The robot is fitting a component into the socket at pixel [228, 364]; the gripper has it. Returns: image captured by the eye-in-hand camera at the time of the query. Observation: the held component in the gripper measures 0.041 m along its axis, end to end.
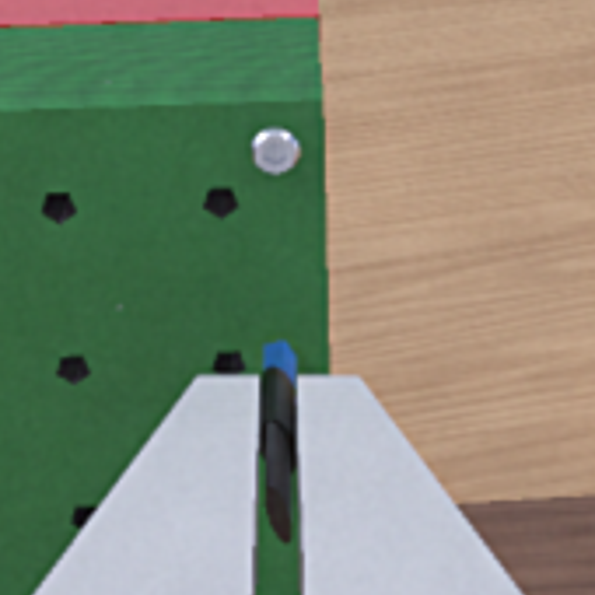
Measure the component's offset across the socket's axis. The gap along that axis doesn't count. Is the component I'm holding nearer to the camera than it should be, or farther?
It's nearer than it should be.

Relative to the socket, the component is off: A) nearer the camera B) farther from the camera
A

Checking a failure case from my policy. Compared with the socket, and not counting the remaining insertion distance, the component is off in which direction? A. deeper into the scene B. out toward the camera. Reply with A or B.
B

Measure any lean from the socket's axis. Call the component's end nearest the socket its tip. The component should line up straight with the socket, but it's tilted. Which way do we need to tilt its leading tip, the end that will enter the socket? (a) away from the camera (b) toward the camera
b

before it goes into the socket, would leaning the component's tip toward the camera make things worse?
no

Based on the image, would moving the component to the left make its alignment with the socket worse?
No

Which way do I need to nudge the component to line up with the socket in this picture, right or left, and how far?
Left, 5.6 mm
